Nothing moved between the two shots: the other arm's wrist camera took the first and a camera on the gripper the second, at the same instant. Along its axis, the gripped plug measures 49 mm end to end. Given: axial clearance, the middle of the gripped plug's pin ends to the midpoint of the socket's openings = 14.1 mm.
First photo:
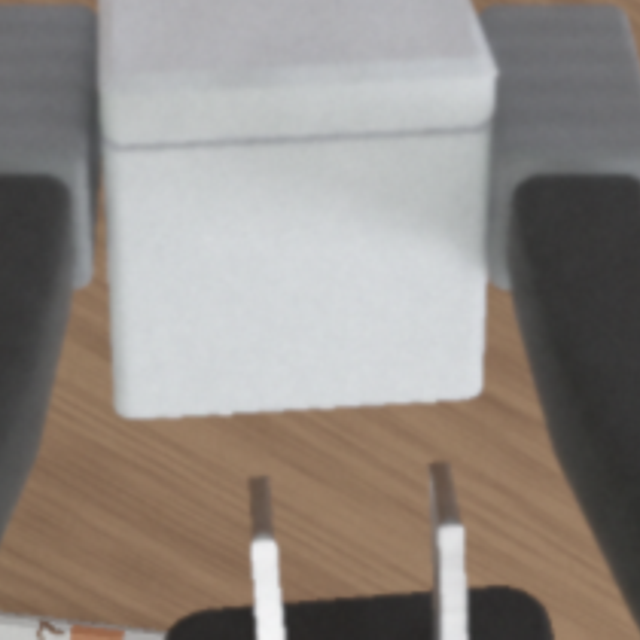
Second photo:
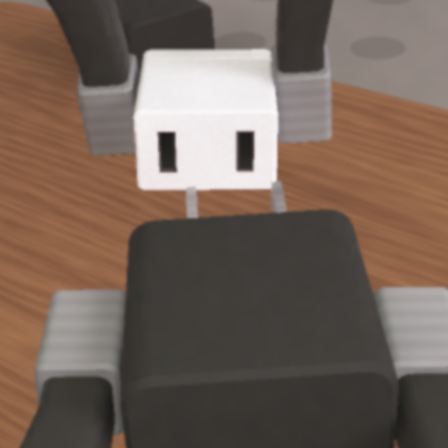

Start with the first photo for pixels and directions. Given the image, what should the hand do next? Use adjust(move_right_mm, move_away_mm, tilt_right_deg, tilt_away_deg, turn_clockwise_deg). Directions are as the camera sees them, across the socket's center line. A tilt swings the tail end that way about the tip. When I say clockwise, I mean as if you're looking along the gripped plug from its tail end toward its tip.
adjust(-4.3, -0.7, -3, 0, 2)
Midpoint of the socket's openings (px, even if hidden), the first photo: (289, 335)
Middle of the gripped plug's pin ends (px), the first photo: (353, 497)
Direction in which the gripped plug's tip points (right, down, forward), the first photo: [-0.06, -0.92, -0.39]
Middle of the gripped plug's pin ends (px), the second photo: (234, 200)
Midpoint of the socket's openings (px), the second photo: (206, 151)
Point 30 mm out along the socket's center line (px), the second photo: (203, 262)
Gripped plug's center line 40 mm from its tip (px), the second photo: (255, 387)
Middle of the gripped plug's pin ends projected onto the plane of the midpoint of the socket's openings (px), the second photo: (233, 152)
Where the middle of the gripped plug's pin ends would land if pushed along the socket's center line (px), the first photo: (355, 329)

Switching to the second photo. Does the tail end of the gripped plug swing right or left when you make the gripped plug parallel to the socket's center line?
Left

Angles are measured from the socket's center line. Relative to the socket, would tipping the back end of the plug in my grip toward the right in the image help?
No
